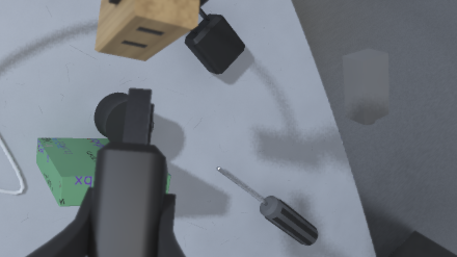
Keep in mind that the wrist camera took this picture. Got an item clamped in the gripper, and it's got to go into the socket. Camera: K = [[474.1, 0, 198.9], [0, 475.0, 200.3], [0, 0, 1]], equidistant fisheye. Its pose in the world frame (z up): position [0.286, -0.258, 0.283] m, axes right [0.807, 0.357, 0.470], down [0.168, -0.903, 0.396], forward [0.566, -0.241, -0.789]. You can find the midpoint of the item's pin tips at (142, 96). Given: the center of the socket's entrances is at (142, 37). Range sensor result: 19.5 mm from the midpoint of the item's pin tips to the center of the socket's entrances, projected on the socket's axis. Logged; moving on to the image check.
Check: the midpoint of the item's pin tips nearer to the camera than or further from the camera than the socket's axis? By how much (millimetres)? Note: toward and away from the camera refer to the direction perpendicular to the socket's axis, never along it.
nearer, 4.6 mm
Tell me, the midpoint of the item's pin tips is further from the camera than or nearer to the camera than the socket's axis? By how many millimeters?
nearer, 4.6 mm
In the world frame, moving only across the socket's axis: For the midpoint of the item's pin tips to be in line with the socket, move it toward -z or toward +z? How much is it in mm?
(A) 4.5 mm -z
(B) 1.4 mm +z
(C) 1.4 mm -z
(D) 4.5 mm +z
A
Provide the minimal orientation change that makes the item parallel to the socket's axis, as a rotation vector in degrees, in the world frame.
[2, 1, 3]
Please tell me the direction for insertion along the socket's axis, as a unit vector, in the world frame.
[-0.10, 0.91, -0.40]
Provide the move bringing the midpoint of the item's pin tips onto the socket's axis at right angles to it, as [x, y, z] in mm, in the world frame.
[0.6, -1.9, -4.5]
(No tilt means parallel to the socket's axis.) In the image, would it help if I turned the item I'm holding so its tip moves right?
No
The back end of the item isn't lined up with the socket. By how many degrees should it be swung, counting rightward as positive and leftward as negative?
+2°
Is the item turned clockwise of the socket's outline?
No.
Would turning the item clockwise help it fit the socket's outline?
Yes.
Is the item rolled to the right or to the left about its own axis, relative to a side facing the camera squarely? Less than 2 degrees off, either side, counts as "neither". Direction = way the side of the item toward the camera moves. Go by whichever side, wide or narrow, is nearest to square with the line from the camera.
left
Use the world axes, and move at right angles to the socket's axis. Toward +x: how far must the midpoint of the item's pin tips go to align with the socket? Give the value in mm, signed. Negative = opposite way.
+0.6
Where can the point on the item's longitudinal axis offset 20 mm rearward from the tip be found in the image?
(134, 165)
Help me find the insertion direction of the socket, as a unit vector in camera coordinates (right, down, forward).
[0.06, -1.00, 0.04]
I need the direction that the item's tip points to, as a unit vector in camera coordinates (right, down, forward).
[0.08, -0.99, 0.11]
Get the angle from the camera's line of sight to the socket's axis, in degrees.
69 degrees
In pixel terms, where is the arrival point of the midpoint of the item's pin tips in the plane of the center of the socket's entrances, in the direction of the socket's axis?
(148, 32)
